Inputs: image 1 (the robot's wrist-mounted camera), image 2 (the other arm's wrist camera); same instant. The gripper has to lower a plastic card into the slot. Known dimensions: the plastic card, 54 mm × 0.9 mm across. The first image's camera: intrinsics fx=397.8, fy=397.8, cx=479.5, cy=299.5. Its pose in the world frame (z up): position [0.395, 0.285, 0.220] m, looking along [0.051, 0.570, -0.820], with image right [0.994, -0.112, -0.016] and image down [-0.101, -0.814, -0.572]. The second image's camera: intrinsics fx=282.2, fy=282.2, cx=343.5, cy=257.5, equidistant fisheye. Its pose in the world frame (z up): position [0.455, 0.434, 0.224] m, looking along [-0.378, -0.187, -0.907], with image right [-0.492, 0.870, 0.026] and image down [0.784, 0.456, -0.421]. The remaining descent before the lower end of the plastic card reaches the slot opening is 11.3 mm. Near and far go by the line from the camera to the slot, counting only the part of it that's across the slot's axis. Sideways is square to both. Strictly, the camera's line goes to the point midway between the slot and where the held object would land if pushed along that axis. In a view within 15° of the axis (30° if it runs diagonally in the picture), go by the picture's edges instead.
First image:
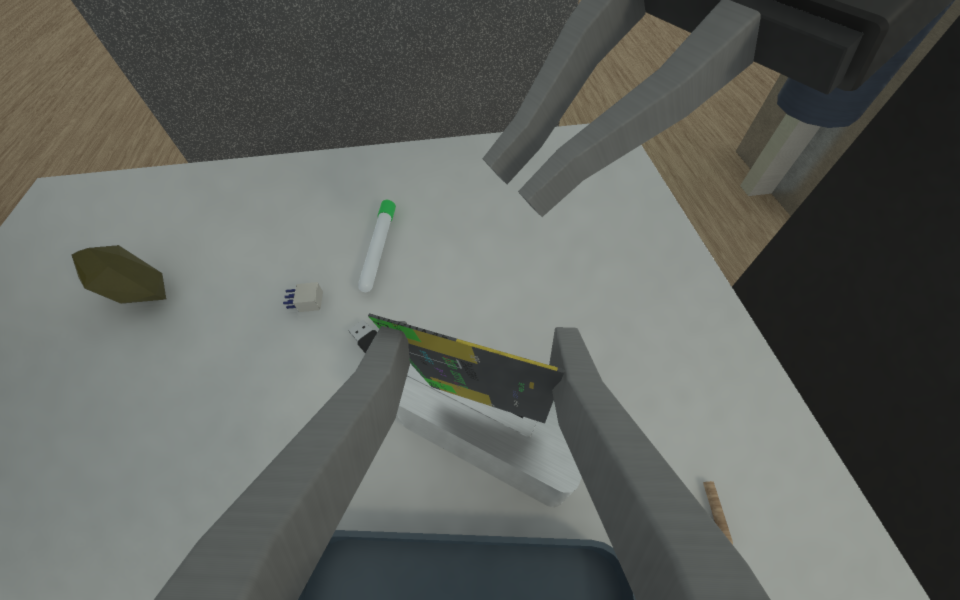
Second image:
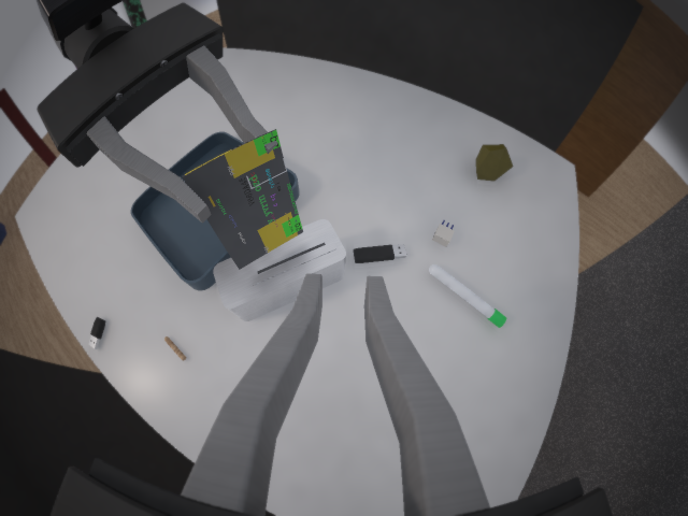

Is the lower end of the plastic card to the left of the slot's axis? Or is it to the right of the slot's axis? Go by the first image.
Right
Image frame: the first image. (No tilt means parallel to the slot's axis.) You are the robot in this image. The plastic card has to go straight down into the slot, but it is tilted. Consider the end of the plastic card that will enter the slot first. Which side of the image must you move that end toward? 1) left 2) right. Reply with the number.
1
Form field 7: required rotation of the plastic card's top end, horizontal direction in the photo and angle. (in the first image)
Right, 5°
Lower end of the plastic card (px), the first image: (486, 403)
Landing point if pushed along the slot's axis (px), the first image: (486, 412)
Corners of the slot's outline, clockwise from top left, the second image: (257, 271), (324, 242), (325, 244), (258, 274)
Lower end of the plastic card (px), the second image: (271, 250)
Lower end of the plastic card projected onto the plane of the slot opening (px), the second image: (274, 257)
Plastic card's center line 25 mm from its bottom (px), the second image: (261, 227)
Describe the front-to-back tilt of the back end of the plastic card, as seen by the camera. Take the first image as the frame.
Leaning toward the camera
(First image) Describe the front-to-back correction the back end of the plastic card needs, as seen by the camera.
Leaning away from the camera
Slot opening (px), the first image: (472, 390)
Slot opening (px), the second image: (291, 258)
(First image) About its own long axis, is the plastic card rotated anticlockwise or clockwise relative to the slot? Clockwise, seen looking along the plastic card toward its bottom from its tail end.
Anticlockwise
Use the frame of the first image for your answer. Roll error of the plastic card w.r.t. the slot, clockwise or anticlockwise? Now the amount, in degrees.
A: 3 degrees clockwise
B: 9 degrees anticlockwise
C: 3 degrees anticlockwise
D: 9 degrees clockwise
B
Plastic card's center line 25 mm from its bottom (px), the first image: (481, 392)
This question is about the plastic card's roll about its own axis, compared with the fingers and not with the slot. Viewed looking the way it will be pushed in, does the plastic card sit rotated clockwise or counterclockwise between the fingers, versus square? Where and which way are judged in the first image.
clockwise
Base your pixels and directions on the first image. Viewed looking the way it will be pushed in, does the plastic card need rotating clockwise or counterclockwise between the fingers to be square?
counterclockwise
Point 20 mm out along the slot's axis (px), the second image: (287, 245)
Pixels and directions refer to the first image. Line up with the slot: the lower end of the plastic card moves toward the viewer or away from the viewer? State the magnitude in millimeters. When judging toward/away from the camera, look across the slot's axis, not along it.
11.2 mm away
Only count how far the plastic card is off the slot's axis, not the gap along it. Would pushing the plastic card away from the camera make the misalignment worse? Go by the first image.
No
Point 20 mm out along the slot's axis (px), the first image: (470, 373)
